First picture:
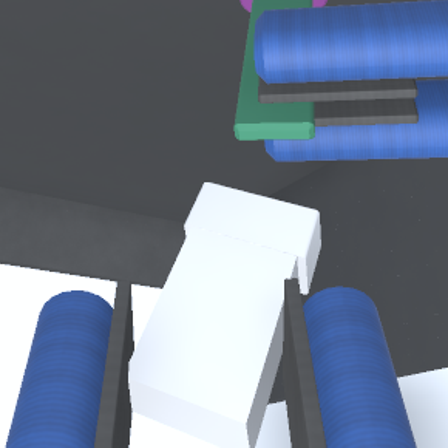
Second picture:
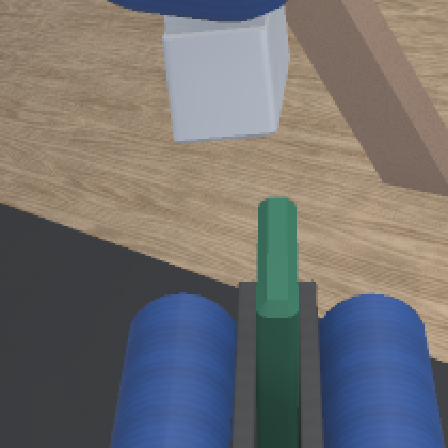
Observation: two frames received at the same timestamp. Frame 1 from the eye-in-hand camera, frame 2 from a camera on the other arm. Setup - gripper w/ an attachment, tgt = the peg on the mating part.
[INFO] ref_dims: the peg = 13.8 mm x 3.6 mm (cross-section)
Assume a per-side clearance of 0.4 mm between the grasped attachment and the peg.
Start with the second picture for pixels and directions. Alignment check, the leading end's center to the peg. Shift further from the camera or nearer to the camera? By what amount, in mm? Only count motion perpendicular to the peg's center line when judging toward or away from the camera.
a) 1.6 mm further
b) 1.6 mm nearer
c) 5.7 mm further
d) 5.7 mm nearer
b

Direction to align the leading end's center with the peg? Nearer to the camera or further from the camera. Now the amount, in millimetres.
Nearer, 1.6 mm

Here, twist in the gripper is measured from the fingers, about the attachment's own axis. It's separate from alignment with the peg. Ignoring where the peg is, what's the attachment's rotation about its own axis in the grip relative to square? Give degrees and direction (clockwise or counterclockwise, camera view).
6° counterclockwise

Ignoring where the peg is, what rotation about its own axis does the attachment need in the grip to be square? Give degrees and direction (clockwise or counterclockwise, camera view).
6° clockwise

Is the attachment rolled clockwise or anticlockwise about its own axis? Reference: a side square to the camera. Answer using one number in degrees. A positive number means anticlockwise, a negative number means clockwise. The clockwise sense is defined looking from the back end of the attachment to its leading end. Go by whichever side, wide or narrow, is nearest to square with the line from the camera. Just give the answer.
-8

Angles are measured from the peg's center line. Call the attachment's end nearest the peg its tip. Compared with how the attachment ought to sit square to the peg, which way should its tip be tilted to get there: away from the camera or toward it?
Away from the camera

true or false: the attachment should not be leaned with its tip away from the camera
false

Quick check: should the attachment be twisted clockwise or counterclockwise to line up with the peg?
counterclockwise

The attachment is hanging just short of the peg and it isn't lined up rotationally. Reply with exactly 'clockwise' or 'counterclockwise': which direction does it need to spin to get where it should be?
counterclockwise

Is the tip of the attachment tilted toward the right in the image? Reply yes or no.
yes

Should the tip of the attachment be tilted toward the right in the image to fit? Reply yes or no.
no
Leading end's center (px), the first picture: (262, 212)
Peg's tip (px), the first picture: (273, 134)
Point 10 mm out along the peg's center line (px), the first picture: (271, 177)
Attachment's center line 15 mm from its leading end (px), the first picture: (228, 302)
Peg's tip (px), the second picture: (277, 245)
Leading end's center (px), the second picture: (237, 97)
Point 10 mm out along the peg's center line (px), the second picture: (277, 146)
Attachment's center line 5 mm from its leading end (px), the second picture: (231, 40)
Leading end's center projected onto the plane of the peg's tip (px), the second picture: (239, 231)
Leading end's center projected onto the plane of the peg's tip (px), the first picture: (266, 151)

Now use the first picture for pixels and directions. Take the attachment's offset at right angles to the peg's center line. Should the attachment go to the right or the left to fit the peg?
It should go to the right.

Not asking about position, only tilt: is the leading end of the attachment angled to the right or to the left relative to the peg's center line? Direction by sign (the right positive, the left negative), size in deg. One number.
14

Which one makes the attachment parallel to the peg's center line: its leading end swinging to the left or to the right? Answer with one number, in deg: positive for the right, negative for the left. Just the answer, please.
-14
